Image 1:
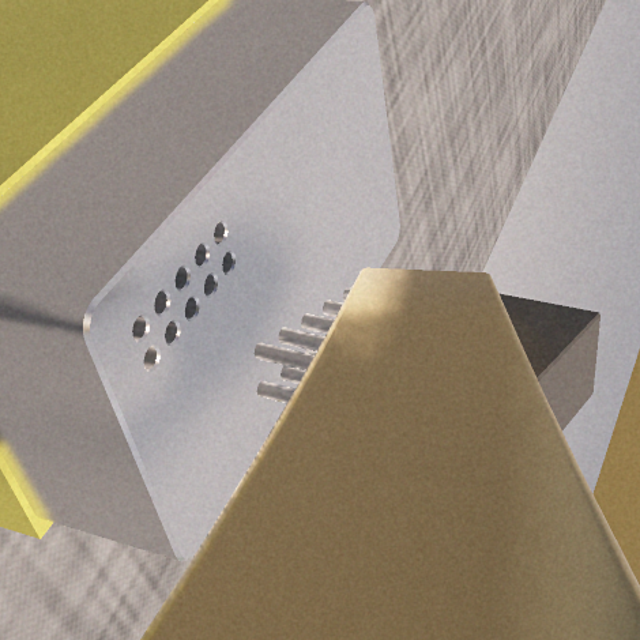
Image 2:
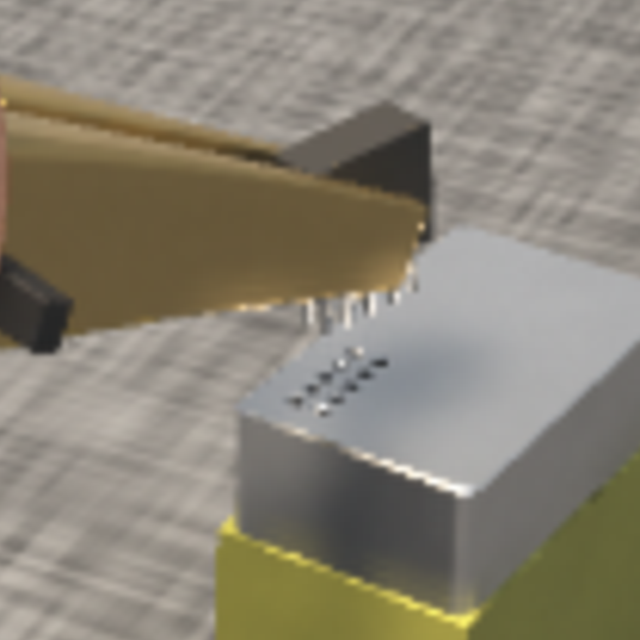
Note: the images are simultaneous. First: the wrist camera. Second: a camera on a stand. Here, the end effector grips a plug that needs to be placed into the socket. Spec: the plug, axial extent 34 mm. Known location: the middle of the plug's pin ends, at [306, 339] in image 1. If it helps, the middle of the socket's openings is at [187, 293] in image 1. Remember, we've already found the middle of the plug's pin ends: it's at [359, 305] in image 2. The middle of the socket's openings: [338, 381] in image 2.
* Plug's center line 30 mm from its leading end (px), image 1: [524, 389]
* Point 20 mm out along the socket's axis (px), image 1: [323, 320]
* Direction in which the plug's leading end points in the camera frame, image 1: [-0.87, -0.22, 0.44]
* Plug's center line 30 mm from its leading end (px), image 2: [352, 158]
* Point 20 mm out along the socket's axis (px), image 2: [342, 284]
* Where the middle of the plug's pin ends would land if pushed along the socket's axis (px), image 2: [355, 387]
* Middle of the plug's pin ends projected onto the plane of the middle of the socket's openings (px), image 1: [193, 316]
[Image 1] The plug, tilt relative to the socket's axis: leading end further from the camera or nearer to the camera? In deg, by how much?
Further, 5°
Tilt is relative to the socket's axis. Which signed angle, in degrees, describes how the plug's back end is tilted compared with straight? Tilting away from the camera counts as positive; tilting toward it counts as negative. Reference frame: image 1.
-5°
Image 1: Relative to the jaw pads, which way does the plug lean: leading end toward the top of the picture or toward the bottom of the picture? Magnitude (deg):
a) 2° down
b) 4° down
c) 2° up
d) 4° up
a
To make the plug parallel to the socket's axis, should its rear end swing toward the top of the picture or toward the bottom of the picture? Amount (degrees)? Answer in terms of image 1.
Up, 1°
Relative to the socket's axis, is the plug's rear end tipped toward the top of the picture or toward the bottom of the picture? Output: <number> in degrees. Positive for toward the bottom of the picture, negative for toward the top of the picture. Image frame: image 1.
+1
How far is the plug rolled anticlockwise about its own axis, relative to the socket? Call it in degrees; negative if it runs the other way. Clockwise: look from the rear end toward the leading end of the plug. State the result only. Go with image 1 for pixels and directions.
-18
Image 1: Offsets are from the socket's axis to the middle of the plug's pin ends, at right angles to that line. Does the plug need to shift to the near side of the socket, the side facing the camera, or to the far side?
near
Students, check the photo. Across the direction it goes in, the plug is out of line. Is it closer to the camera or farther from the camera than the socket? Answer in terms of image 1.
Farther
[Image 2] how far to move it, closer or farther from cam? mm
farther, 2.0 mm
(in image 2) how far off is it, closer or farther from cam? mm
closer, 2.0 mm
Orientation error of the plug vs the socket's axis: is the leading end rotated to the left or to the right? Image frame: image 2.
Right
